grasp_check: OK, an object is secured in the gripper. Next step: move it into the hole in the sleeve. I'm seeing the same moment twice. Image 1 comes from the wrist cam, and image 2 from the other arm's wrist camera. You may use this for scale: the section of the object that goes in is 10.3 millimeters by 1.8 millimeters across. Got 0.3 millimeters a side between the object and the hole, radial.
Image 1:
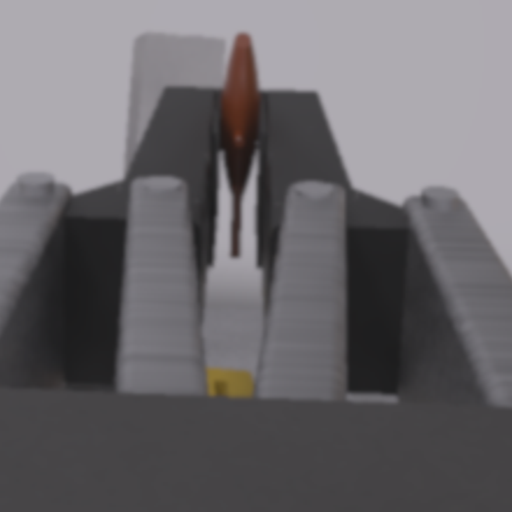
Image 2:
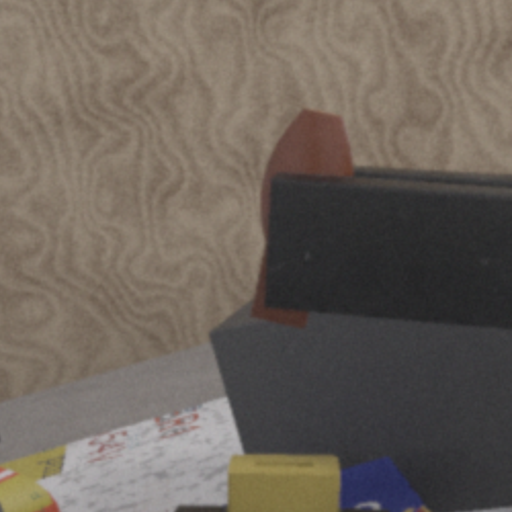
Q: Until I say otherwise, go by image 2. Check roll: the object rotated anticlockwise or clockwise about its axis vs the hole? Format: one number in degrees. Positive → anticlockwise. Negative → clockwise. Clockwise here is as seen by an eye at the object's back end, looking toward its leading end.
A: -5
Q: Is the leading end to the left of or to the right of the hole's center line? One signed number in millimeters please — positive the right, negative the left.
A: -1.6
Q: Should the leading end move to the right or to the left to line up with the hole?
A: Right
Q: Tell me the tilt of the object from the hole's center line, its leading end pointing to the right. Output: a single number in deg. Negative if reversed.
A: -11
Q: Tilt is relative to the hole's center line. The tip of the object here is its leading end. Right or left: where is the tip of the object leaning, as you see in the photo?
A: left
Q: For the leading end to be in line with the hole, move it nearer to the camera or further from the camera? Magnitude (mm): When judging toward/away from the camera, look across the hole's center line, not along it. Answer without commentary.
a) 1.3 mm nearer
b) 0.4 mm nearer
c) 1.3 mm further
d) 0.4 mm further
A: c
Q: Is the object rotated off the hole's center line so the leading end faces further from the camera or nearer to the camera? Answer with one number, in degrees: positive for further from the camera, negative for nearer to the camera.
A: +7
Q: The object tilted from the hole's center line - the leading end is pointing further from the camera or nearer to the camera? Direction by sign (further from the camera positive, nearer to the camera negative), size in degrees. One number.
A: +7
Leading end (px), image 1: (235, 242)
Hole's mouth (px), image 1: (222, 395)
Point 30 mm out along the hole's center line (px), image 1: (246, 232)
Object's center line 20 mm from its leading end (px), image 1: (239, 137)
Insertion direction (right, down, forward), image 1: [-0.14, 0.97, 0.18]
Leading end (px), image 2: (277, 321)
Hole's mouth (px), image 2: (284, 464)
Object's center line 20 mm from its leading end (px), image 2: (301, 213)
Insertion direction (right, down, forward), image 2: [-0.02, 0.97, 0.26]
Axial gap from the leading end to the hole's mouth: 27.3 mm
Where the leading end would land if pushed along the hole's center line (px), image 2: (275, 466)
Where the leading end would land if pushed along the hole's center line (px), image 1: (214, 390)
